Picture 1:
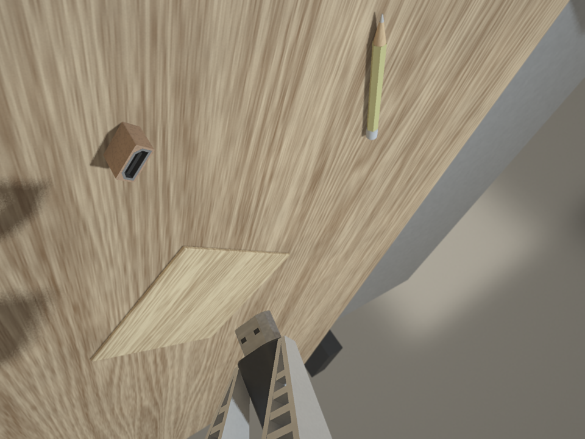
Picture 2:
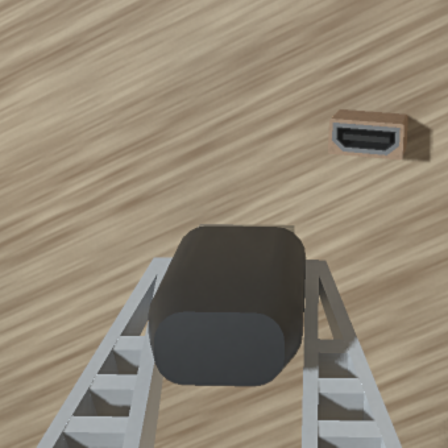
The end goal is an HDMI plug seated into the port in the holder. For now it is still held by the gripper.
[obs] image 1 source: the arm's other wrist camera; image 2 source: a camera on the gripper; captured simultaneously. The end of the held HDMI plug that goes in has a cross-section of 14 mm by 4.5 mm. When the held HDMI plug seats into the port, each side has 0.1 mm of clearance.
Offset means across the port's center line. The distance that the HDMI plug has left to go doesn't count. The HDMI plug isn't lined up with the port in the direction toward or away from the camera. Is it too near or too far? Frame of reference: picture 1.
Too near

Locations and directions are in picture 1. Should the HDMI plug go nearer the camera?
No

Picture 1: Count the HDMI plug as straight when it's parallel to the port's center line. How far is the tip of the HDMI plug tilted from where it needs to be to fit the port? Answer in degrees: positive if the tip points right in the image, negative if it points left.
+8°

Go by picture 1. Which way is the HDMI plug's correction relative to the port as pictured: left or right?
Left

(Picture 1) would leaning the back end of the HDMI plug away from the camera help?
no

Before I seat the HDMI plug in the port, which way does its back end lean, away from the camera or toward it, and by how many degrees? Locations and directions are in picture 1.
Away from the camera, by 5 degrees.

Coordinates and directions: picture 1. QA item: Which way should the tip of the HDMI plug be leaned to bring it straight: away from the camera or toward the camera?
The tip should be leaned 5° away from the camera.
